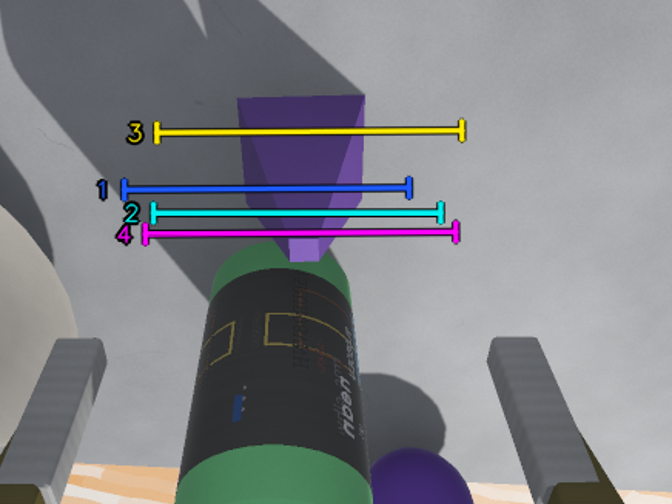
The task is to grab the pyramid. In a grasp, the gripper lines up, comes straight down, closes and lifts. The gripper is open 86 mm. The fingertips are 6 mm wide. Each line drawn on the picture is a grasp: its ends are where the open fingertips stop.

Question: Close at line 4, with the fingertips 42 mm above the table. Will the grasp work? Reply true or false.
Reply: true
